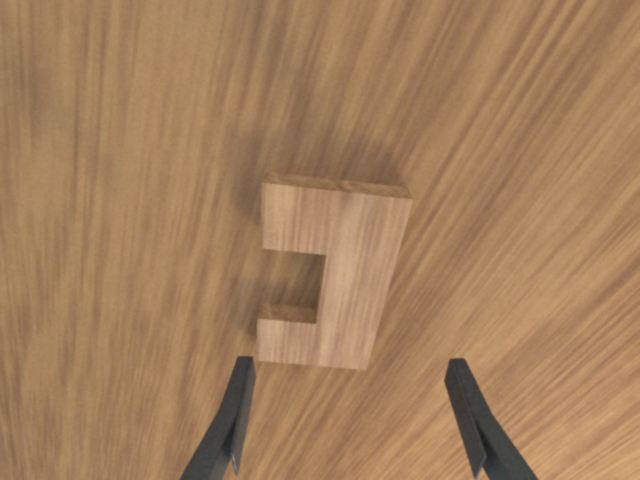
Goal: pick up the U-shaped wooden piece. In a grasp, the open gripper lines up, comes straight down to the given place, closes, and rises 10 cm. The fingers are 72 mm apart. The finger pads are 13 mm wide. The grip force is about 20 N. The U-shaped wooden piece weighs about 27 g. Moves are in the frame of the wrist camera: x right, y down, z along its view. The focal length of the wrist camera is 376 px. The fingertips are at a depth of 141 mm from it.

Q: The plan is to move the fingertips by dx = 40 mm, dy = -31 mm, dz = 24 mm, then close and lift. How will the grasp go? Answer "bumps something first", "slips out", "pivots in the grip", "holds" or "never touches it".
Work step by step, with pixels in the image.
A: Open fingertips: [354, 278] and [519, 279]
Their height above the table: 5 mm
Way in: a finger hits the U-shaped wooden piece at [352, 296].
Answer: bumps something first
